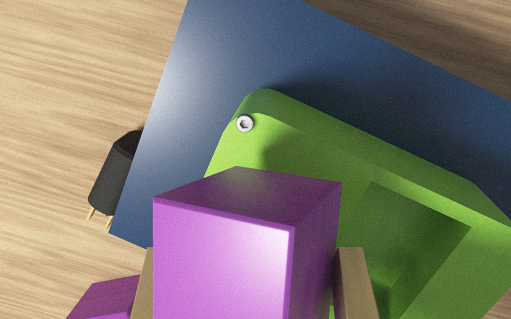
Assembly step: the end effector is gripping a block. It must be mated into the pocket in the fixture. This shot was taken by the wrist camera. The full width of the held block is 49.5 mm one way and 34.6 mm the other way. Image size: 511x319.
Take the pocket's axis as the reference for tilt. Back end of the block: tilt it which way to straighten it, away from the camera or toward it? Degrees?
Away from the camera, 14°
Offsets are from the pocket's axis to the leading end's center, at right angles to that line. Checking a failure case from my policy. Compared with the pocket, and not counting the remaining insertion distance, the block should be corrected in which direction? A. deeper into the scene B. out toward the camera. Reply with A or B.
A
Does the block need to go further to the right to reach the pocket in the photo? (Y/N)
Y
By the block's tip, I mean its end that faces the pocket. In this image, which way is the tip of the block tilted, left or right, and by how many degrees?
Right, 17 degrees
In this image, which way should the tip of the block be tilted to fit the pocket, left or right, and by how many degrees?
Left, 17 degrees
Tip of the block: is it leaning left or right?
Right.
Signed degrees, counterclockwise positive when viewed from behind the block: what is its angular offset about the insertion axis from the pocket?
+24
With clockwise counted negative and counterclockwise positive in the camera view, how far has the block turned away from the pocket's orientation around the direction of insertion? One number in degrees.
+24°
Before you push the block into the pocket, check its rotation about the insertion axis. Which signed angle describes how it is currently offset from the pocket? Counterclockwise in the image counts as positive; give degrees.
+24°
